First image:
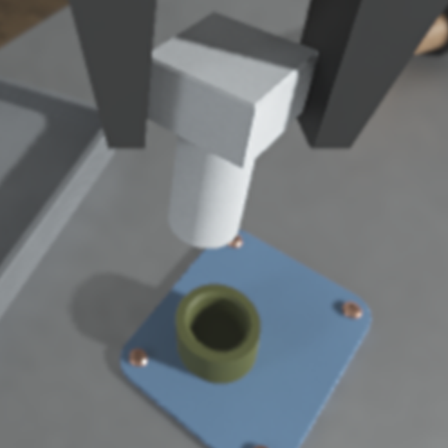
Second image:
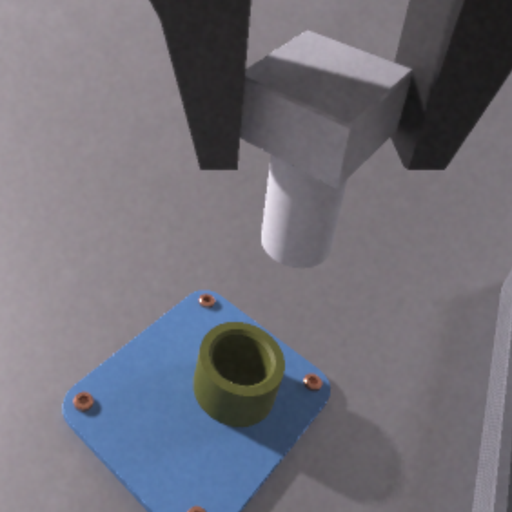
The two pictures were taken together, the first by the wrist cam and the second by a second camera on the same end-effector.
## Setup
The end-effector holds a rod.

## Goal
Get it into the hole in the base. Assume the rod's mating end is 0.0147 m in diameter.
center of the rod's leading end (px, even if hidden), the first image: [201, 226]
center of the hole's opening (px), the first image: [217, 320]
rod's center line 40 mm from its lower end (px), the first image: [228, 72]
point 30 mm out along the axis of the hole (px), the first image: [222, 255]
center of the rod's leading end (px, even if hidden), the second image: [295, 247]
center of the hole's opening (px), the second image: [242, 356]
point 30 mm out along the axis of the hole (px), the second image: [265, 272]
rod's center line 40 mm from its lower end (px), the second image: [322, 91]
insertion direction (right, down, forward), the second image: [-0.12, 0.84, 0.54]
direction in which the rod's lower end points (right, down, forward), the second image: [0.00, 0.79, 0.61]
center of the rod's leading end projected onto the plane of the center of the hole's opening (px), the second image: [260, 362]
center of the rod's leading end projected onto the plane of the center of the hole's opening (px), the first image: [199, 317]

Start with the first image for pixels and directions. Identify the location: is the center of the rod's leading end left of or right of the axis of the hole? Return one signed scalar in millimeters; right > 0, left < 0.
-4.6

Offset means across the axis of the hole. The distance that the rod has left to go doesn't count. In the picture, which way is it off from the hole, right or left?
left

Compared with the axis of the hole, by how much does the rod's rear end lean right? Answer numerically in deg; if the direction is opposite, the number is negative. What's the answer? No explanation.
6

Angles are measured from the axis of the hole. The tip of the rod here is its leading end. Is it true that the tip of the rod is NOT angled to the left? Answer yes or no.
no

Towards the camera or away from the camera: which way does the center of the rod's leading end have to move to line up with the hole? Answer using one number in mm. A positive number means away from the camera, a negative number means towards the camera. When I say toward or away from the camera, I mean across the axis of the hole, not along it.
-0.5

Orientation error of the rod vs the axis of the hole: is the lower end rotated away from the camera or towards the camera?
towards

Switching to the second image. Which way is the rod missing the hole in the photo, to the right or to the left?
It's missing it to the right.

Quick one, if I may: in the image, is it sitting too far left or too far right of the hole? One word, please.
right
